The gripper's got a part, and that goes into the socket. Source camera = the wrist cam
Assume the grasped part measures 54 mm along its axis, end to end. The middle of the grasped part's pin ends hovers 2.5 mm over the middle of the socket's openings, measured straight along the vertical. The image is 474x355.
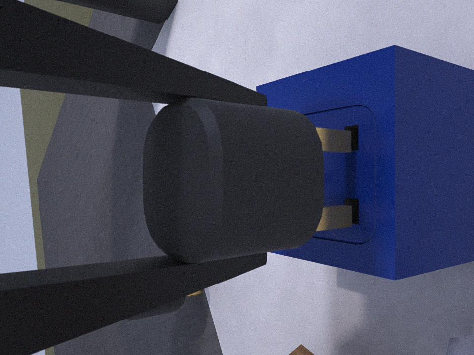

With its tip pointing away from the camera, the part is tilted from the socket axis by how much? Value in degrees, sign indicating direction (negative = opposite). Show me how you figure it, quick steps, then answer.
If it were straight, the part would be seen about 42° from end-on
It's seen about 41° from end-on
Its rear end leans 42 - 41 = 1° closer to the camera, so its tip points farther from the camera
Final answer: 1

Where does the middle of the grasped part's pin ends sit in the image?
[322, 178]

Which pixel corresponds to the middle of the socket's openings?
[327, 175]

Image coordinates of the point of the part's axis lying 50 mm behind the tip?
[185, 180]

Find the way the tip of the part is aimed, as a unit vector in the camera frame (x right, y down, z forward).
[0.80, -0.01, 0.60]

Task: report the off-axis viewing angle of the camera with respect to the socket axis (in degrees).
42 degrees

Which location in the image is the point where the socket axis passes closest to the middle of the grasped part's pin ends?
[322, 174]

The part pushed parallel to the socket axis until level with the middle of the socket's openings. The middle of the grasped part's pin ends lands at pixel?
[327, 178]
